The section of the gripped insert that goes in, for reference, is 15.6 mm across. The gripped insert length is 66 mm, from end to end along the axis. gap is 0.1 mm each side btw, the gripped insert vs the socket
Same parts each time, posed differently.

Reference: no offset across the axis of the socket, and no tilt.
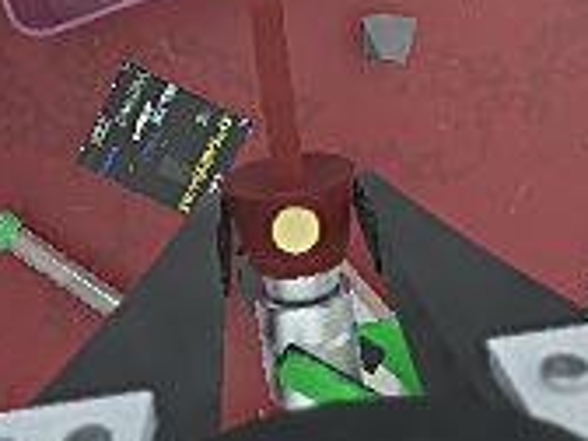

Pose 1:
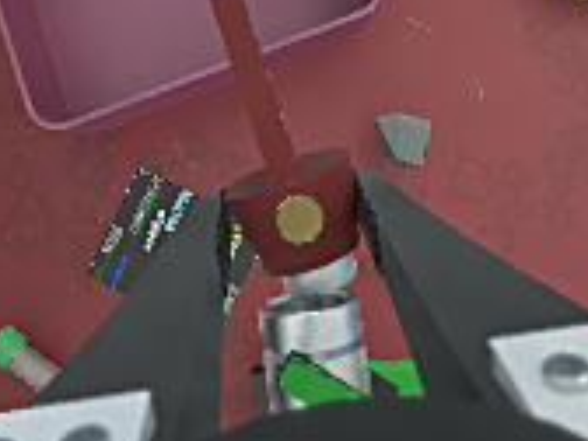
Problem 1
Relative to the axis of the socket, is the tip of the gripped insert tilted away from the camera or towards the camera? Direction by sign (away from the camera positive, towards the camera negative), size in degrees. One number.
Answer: +7
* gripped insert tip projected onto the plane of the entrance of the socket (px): (324, 293)
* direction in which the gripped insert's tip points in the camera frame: [0.32, 0.95, 0.01]

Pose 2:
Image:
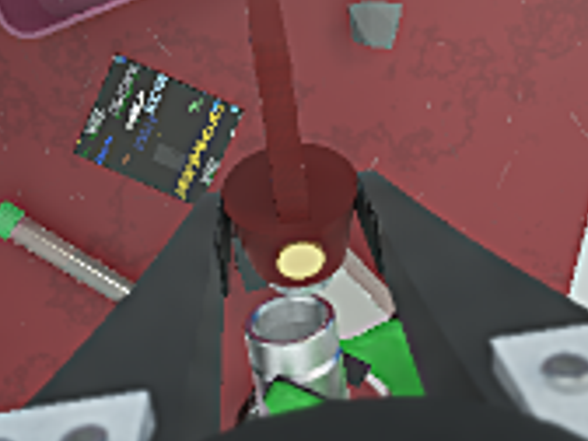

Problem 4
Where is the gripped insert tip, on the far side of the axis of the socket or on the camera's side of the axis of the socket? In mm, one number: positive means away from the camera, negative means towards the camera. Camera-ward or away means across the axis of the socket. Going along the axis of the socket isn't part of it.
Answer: -0.6

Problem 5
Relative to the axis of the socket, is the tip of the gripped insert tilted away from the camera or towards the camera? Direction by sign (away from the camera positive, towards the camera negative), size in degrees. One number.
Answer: +18
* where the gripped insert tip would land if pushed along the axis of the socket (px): (308, 315)
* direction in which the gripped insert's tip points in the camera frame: [0.11, 0.87, 0.48]

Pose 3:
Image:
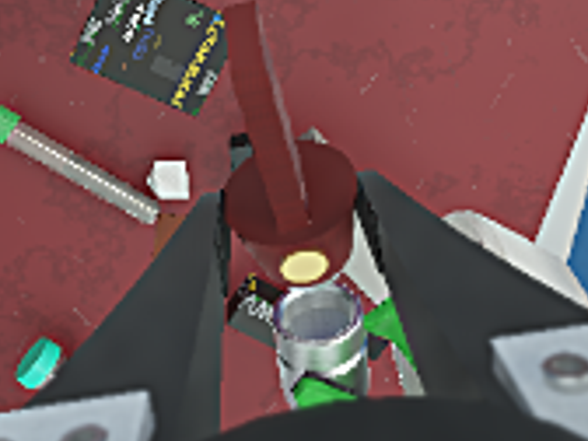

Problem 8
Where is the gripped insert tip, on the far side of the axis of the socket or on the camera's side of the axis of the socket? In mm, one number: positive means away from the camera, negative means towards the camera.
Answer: +2.1

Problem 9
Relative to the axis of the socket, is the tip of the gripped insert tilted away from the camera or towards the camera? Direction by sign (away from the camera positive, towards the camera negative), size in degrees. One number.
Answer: +12
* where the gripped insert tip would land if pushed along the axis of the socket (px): (315, 304)
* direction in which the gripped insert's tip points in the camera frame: [0.20, 0.80, 0.56]

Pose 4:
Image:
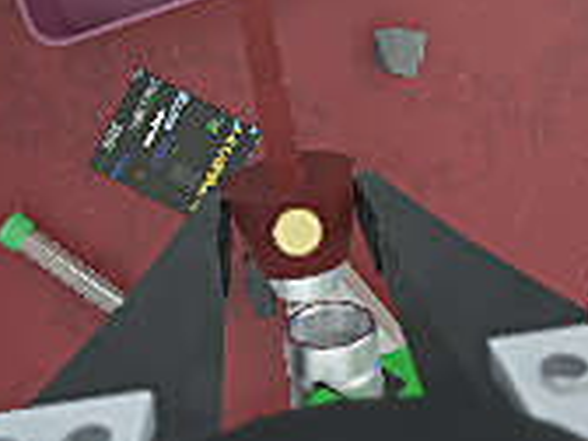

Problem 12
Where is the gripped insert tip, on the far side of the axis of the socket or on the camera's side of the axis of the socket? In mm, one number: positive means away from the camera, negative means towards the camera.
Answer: -3.4

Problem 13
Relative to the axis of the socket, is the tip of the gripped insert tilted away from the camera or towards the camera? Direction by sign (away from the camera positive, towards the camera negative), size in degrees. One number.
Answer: 0
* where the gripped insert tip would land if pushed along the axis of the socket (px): (314, 333)
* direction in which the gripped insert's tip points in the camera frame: [0.19, 0.97, 0.14]

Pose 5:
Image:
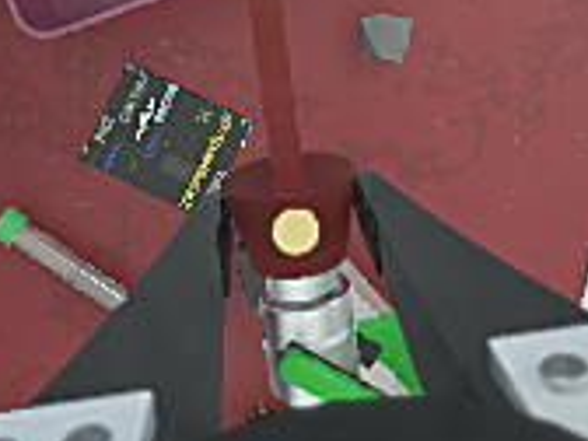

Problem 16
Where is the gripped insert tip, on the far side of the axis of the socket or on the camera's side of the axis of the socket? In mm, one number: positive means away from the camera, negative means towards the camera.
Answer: -7.7

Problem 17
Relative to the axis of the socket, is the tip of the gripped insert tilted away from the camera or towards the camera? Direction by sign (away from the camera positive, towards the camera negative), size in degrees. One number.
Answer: 0
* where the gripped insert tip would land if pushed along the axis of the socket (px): (305, 304)
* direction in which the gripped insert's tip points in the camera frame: [0.13, 0.98, 0.13]

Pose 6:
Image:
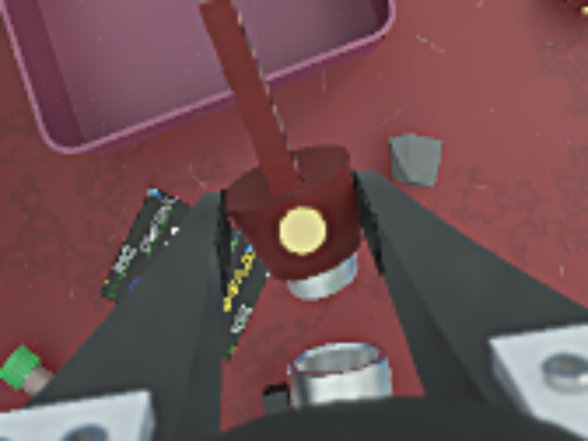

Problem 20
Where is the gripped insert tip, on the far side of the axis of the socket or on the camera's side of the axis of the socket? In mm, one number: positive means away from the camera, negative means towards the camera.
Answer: +4.5

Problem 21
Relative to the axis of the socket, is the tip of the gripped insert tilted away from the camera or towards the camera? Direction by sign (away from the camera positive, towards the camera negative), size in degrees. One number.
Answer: +14
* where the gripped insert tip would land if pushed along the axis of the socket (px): (335, 350)
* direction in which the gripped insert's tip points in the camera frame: [0.35, 0.93, 0.14]

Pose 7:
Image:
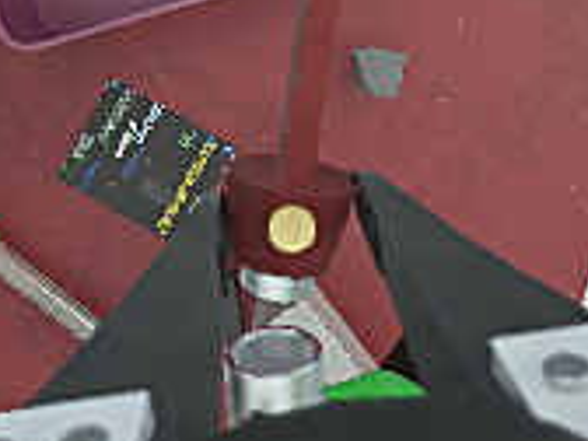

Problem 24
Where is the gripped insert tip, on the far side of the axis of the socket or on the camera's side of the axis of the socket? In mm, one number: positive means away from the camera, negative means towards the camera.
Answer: +4.7

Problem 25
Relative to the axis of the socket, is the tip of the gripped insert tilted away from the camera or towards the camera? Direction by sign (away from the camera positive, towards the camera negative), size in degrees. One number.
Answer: -1
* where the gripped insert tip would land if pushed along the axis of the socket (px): (279, 337)
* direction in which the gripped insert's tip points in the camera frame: [-0.15, 0.99, 0.08]
